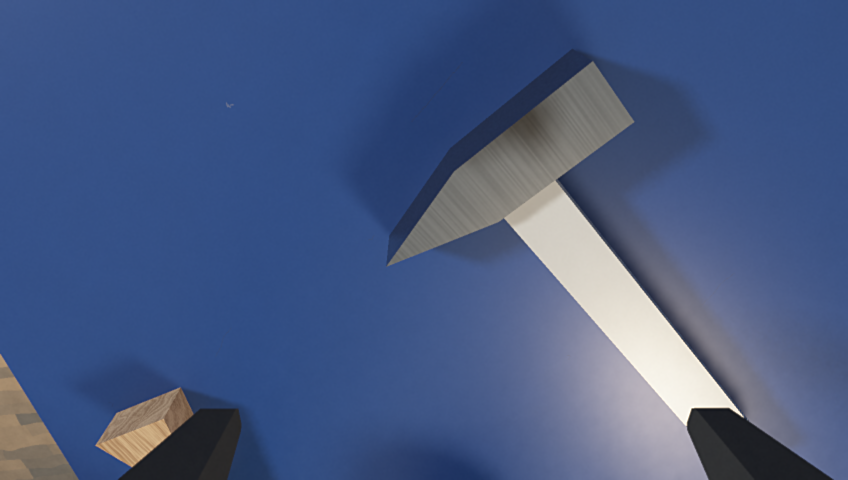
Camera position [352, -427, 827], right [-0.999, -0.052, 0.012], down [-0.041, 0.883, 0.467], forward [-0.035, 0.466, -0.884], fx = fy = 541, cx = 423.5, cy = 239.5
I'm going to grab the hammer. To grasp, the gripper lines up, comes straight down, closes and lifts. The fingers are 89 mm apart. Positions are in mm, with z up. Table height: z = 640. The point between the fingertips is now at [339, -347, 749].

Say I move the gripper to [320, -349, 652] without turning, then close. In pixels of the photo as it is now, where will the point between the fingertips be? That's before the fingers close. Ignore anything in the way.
[496, 206]

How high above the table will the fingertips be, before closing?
12 mm

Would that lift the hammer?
No.
